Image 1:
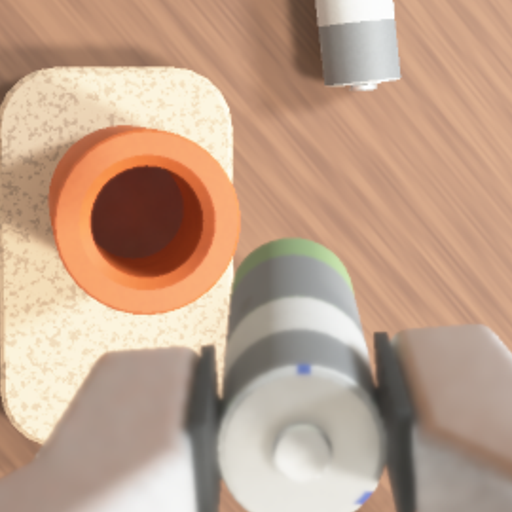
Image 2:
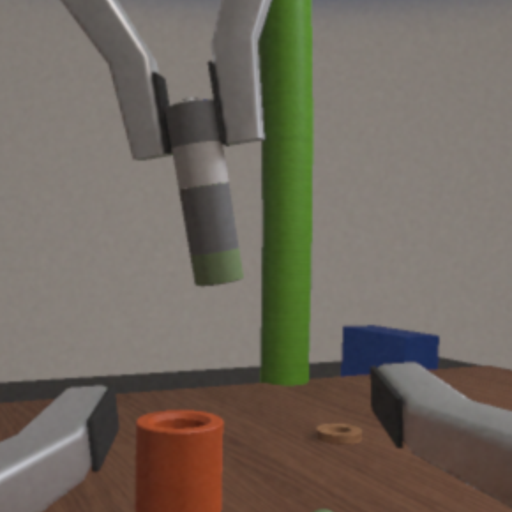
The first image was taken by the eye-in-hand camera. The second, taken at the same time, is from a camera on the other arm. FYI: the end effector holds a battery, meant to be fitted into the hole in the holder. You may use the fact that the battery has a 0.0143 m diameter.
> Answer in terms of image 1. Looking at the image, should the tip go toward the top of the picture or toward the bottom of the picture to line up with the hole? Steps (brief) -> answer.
Tip at [291, 297], hole at [148, 222]
Gap along the axis ≈ 43.1 mm
Pushed straight in, it lands at [239, 259]
Its miss has a component of 38.7 px toward the bottom of the picture
Scale that way ≈ 6.94 px/mm
Offset = 38.7 / 6.94 = 5.6 mm
So: up
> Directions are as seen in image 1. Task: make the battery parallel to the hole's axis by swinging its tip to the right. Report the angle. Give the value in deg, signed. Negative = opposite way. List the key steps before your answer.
Tip at [291, 297]
50 mm back along its center line: [302, 449]
If it were straight, that would be at [396, 372]
The difference has a component of 91.2 px to the left
At about 11.8 px/mm, that's 91.2 / 11.8 = 7.7 mm
Its back end leans asin(7.7 / 50) = 9° that way, so its tip points to the right
So: -9
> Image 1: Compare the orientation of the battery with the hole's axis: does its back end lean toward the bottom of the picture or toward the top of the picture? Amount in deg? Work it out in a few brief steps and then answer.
Tip at [291, 297]
50 mm back along its center line: [302, 449]
If it were straight, that would be at [396, 372]
The difference has a component of 75.7 px toward the bottom of the picture
At about 11.94 px/mm, that's 75.7 / 11.94 = 6.3 mm
Its back end leans asin(6.3 / 50) = 7° that way, so its tip points toward the top of the picture
So: down, 7°
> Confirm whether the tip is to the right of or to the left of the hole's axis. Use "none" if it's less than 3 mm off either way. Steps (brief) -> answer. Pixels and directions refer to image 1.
Tip at [291, 297], hole at [148, 222]
Gap along the axis ≈ 43.1 mm
Pushed straight in, it lands at [239, 259]
Its miss has a component of 91.4 px to the right
Scale that way ≈ 6.95 px/mm
Offset = 91.4 / 6.95 = 13.2 mm
So: right
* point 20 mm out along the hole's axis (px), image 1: [160, 234]
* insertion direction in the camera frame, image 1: [-0.19, -0.05, 0.98]
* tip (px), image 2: [219, 282]
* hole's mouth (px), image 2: [179, 420]
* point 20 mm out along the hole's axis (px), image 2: [181, 355]
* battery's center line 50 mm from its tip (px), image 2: [190, 103]
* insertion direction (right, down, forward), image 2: [-0.03, 1.00, 0.08]
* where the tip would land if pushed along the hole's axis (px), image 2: [216, 428]
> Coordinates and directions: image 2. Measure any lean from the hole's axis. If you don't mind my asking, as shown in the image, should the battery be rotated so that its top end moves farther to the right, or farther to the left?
Its top end should move 11° farther to the right.
